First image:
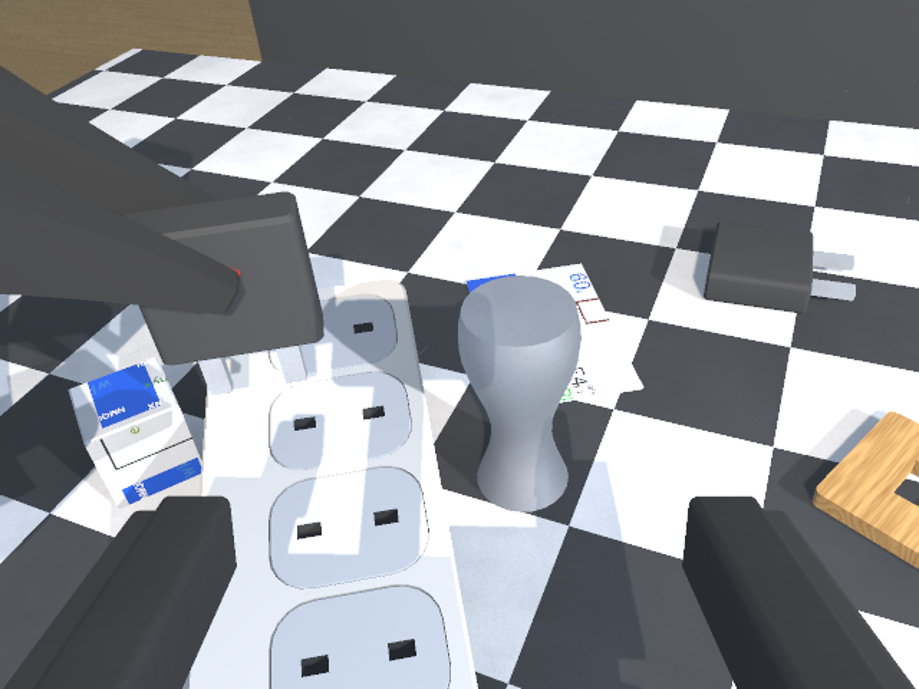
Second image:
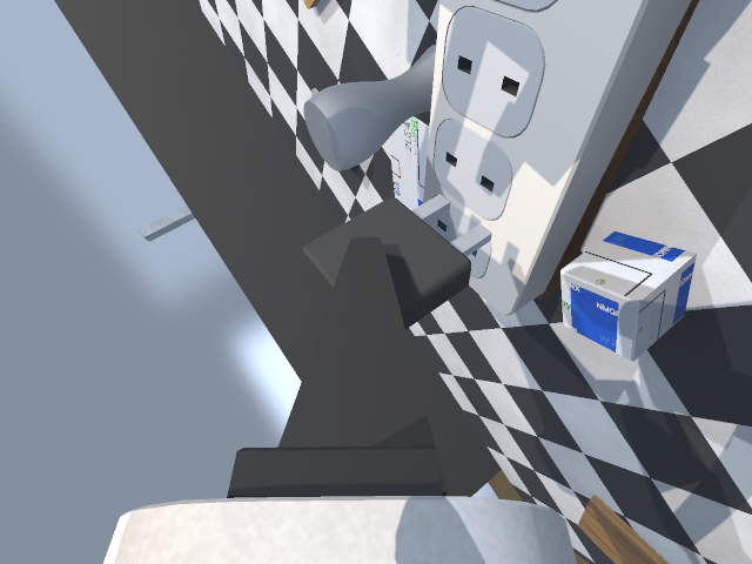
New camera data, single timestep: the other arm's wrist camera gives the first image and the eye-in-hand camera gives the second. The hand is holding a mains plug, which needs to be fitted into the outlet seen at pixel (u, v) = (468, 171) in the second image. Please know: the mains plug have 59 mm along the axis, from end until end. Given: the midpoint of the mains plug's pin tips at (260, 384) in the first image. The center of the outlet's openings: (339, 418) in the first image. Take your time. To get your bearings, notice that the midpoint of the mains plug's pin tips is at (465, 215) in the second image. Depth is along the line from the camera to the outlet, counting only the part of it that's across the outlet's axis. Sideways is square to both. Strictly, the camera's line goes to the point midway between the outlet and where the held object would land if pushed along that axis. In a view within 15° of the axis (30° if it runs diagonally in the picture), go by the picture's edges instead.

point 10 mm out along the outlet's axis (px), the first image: (334, 397)
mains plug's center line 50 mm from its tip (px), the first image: (214, 244)
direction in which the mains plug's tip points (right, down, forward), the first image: [0.07, 0.75, 0.66]
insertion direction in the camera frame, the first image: [0.05, 0.69, 0.72]
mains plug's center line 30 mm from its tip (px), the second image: (403, 254)
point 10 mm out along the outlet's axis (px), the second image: (451, 179)
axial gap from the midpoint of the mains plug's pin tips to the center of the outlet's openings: 21.2 mm
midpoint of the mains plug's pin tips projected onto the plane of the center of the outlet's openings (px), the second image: (503, 195)
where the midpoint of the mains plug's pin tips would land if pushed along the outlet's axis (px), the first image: (275, 428)
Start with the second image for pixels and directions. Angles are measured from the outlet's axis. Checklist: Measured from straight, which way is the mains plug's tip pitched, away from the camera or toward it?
The tip is pitched 4° toward the camera.
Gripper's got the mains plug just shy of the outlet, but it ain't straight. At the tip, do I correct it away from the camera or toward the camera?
Away
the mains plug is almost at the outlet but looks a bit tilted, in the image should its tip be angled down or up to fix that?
its tip should be angled down.
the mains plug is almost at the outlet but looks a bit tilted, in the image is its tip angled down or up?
its tip is angled up.
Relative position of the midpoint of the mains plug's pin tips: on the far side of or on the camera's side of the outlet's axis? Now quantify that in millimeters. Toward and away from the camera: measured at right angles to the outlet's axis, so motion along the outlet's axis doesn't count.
camera's side, 13.3 mm
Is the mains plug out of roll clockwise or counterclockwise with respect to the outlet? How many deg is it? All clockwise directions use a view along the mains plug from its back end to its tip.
0°
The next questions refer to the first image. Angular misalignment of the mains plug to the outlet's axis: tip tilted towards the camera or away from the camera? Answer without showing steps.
towards
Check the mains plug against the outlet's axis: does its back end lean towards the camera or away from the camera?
away
